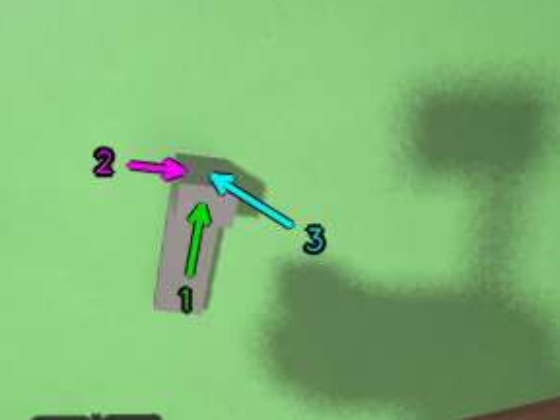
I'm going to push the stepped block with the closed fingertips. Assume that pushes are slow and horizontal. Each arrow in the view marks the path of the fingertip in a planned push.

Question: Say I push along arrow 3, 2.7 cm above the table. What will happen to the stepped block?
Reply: It slides, and turns counterclockwise by about 35° (seen from above).
